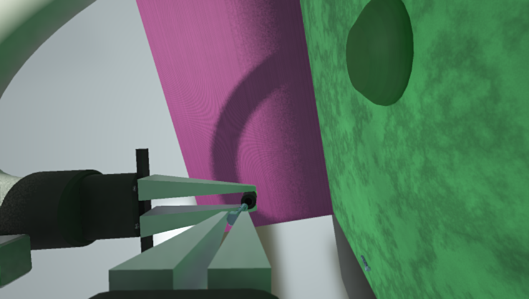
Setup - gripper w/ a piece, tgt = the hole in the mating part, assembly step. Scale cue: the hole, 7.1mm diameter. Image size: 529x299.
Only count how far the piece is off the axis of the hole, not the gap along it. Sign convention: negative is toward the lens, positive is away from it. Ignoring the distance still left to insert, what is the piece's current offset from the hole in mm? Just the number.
2
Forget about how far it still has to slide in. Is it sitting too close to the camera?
No
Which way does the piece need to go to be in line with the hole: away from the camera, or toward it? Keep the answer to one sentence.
It needs to go toward the camera.
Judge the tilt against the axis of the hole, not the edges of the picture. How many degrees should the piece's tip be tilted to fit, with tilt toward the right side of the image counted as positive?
-10.3°
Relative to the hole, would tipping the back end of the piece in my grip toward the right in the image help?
Yes
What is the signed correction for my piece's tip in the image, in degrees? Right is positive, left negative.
-10.3°
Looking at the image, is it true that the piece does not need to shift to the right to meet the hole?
No
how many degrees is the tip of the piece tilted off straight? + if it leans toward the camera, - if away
+3.4°
